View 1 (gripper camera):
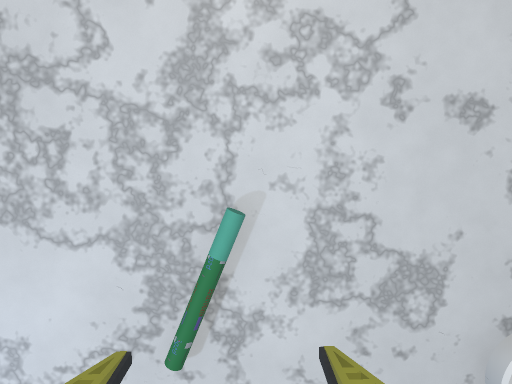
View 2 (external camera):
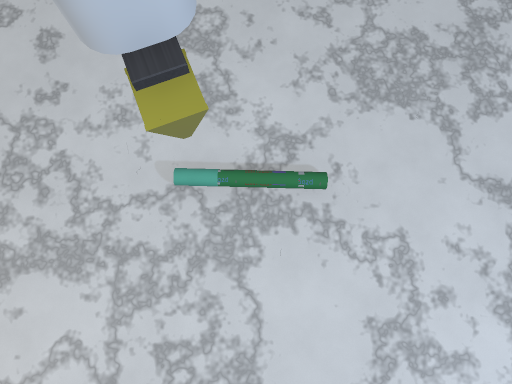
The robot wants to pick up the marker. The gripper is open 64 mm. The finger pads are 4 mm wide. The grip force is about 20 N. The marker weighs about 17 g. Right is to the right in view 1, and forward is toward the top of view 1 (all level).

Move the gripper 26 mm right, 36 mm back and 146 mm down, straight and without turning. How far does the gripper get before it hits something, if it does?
All the way
